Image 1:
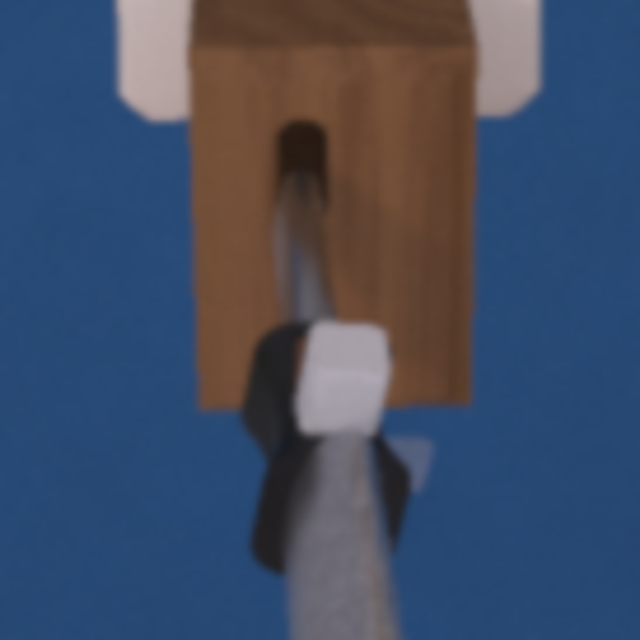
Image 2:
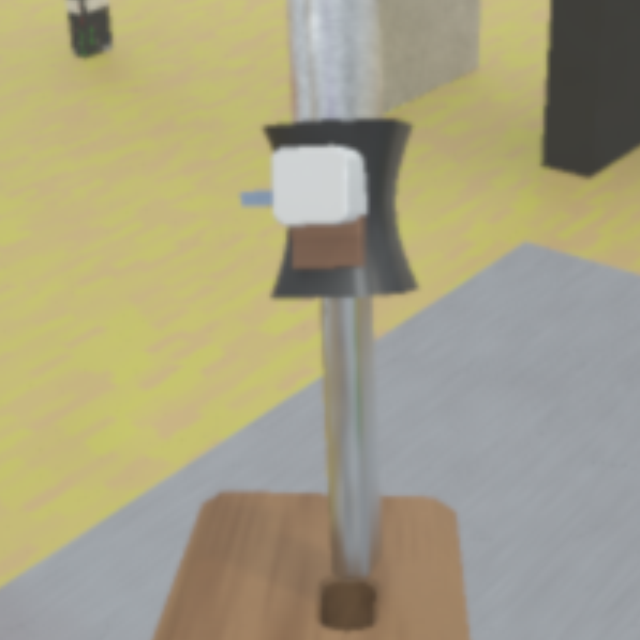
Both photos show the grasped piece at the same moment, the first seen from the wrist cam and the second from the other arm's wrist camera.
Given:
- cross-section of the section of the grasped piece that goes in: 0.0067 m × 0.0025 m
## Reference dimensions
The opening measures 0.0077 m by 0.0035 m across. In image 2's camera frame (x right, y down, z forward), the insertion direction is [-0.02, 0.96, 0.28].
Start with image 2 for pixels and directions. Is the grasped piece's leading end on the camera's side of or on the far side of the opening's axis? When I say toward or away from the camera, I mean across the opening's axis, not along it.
far side
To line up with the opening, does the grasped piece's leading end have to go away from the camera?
no
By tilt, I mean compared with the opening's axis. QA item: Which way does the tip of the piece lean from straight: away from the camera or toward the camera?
The tip leans 10° toward the camera.
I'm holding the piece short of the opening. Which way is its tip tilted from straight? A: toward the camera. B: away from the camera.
A
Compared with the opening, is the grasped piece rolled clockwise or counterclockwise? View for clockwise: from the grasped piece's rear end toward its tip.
clockwise
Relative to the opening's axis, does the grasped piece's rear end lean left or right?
left
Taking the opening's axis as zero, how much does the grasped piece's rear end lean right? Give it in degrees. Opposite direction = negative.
-4
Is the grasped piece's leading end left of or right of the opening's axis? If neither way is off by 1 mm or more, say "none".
none
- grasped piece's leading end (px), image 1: [295, 207]
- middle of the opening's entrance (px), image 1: [302, 171]
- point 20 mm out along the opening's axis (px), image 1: [304, 325]
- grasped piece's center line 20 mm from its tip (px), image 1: [318, 412]
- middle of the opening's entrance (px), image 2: [348, 601]
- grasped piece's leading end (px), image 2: [357, 566]
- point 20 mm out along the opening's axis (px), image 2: [354, 296]
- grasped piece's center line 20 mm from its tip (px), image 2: [344, 257]
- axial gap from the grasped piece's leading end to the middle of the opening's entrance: 1.6 mm
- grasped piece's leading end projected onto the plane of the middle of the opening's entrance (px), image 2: [357, 588]
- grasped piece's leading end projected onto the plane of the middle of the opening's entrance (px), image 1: [295, 196]
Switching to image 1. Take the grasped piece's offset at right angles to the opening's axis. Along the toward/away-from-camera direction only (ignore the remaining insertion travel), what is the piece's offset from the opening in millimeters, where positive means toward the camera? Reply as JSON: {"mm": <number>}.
{"mm": -1.9}
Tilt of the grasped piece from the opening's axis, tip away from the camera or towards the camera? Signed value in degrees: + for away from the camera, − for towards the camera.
-10
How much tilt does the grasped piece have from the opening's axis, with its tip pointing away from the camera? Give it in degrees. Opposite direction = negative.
-10
